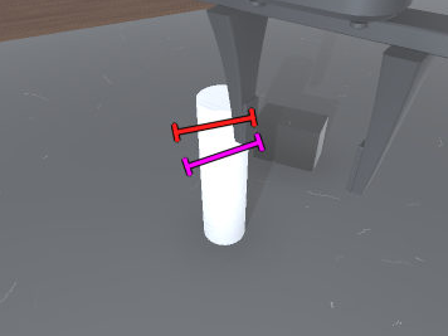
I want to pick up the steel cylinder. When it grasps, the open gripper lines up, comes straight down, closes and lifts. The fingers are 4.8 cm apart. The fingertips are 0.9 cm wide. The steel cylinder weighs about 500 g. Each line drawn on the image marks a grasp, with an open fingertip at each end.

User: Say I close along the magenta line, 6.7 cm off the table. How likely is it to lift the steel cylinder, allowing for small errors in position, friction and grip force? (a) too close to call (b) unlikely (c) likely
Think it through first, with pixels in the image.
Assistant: Open fingertips: (187, 166) and (259, 142)
Way in: clear.
The fingers overlap it by 3.6 cm from their tips.
Width at the pads: 2.7 cm
Once gripped, the pads press on it head-on.
Weight: about 500 g
Center of mass: (223, 173), 0.2 cm horizontally from the middle of where it's gripped
The pads can hold that.
Answer: c
